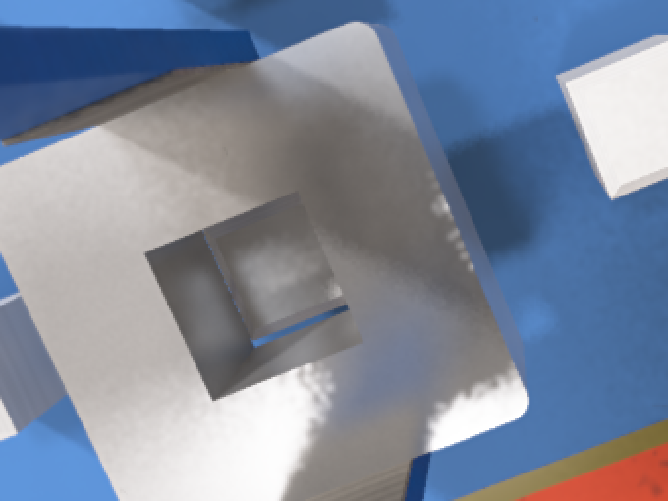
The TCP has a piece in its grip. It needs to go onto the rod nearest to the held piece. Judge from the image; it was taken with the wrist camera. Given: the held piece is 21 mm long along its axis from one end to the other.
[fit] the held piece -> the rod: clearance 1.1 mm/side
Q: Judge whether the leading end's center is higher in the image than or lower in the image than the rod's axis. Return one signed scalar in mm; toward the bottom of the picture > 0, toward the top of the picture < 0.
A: -1.6
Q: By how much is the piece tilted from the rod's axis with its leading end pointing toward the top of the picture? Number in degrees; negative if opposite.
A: 0.2
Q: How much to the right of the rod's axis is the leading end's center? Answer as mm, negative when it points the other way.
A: 2.0
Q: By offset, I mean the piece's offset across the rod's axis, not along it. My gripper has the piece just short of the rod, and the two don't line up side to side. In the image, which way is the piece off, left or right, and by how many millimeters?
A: Right, 2.0 mm
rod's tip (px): (280, 266)
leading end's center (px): (291, 258)
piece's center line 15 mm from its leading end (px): (266, 284)
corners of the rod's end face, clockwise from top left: (214, 238), (307, 201), (346, 293), (255, 329)
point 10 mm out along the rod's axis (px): (263, 282)
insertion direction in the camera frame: [0.01, -0.12, 0.99]
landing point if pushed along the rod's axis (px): (293, 256)
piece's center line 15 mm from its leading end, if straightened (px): (265, 284)
